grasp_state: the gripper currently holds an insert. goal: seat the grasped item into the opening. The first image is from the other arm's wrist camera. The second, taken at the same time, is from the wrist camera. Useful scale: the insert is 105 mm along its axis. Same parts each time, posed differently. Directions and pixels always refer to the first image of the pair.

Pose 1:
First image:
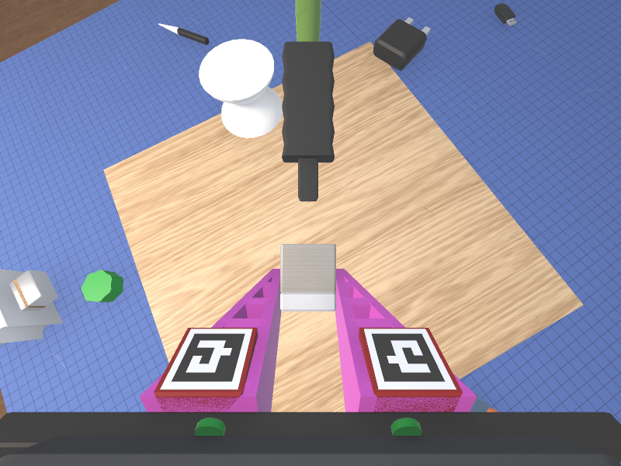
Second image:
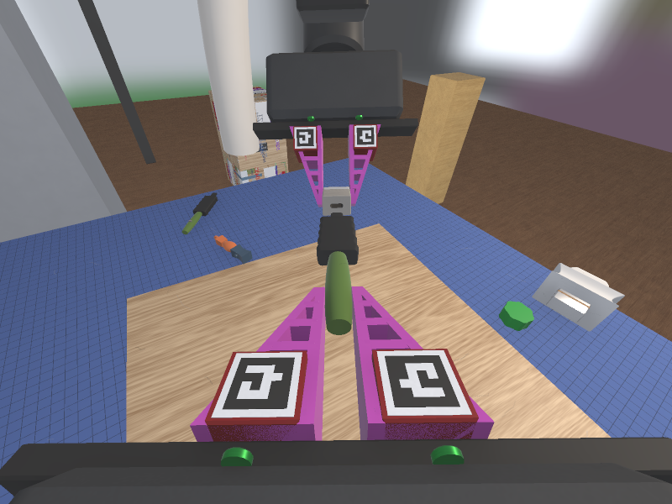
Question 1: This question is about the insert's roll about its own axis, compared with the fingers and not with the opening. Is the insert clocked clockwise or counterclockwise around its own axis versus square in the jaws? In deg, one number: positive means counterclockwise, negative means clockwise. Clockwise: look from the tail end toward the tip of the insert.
0
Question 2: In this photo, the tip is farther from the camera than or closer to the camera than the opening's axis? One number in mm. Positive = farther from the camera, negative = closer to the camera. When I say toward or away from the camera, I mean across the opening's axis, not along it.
0.0
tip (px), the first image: [308, 201]
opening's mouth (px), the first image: [308, 243]

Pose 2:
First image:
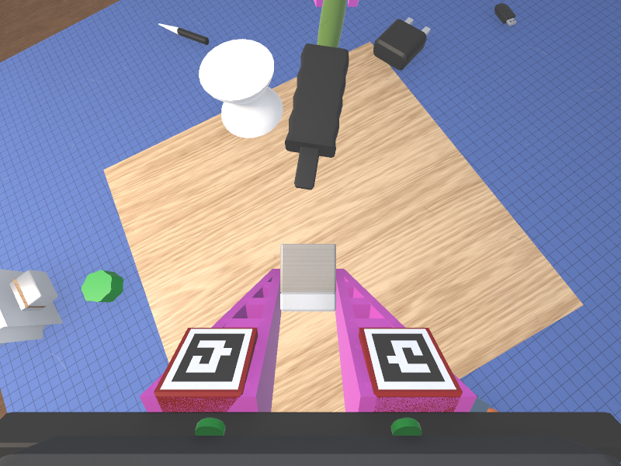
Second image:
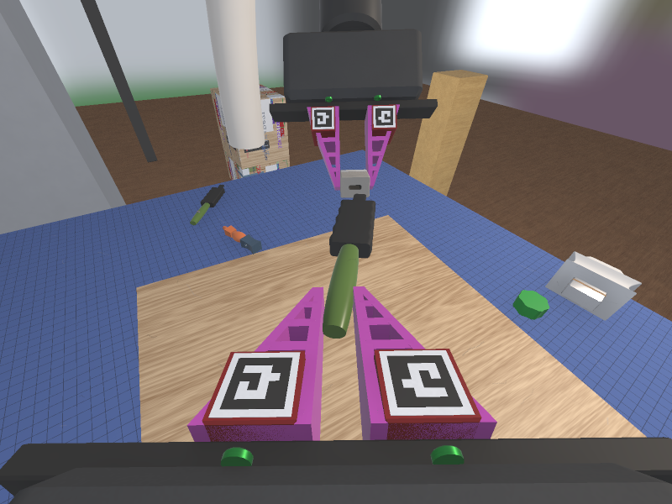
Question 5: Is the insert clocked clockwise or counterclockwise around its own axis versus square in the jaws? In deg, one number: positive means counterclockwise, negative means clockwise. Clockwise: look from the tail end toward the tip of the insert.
+1
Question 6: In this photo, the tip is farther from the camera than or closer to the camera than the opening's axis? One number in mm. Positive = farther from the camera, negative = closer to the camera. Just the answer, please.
-0.6
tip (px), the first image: [303, 188]
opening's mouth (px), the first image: [308, 243]

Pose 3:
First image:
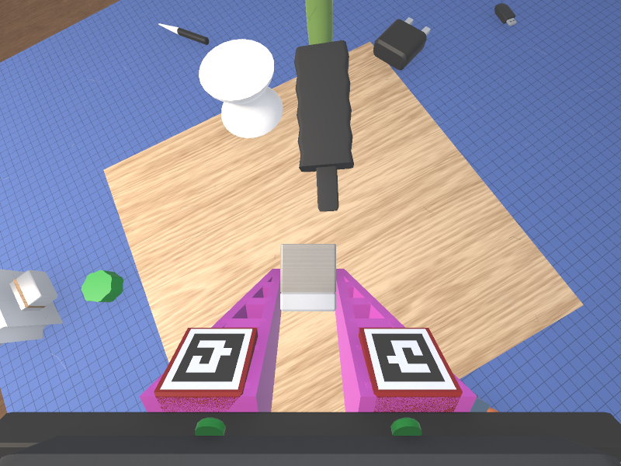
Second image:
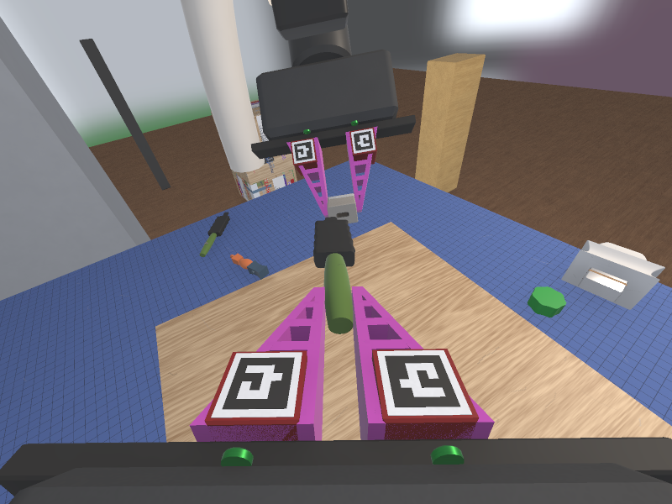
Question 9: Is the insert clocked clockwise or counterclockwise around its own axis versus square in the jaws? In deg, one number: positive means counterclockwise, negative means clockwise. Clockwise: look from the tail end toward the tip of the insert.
0
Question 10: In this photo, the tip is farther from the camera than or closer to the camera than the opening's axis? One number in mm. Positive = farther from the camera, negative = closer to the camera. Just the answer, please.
-3.0
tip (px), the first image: [328, 211]
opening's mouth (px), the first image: [308, 243]
